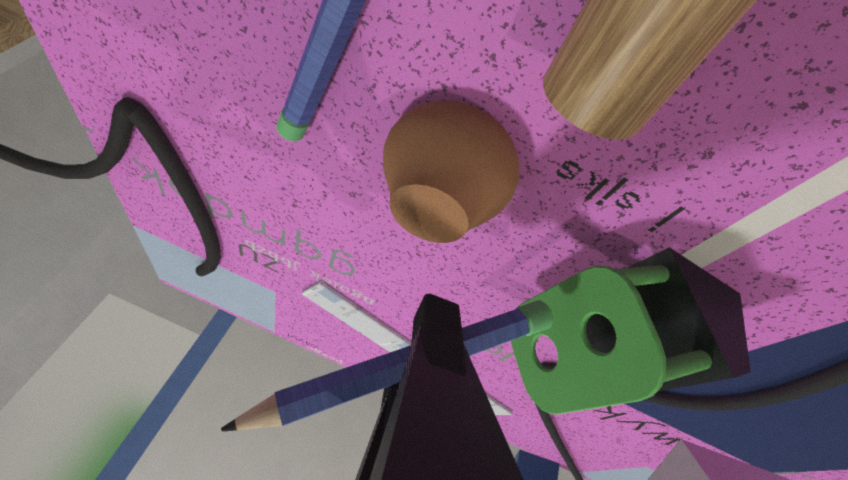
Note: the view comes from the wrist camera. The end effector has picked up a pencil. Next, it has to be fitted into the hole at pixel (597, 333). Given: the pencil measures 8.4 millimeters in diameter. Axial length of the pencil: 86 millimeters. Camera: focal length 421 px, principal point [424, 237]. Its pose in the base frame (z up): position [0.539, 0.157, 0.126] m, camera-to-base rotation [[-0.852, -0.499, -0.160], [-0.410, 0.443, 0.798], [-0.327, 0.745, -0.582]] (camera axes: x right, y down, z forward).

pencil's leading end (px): [545, 313]
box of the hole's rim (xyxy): [582, 314, 614, 353]
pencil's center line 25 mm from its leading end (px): [469, 340]
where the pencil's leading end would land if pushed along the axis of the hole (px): [566, 310]
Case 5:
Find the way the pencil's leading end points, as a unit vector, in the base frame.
[-0.72, -0.19, -0.67]
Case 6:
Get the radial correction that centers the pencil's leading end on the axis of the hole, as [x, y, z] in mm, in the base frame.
[-5.3, -7.7, 7.4]
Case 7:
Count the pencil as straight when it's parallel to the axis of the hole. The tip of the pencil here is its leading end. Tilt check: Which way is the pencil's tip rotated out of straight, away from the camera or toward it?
The tip is rotated 9.9° toward the camera.
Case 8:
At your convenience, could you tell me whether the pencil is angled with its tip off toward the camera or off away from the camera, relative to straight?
Toward
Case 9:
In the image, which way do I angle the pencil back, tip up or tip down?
Tip down
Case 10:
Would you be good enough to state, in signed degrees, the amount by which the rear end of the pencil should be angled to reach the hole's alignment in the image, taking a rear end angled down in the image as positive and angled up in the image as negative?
-9.1°
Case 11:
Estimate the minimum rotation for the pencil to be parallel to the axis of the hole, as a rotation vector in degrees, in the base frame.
[6, 7, -9]
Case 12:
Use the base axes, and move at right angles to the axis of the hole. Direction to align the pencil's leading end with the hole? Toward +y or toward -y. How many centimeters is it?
0.77 cm -y
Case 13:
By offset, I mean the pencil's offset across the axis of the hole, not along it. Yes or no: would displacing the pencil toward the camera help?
Yes
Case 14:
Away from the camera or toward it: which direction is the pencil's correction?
Toward the camera.
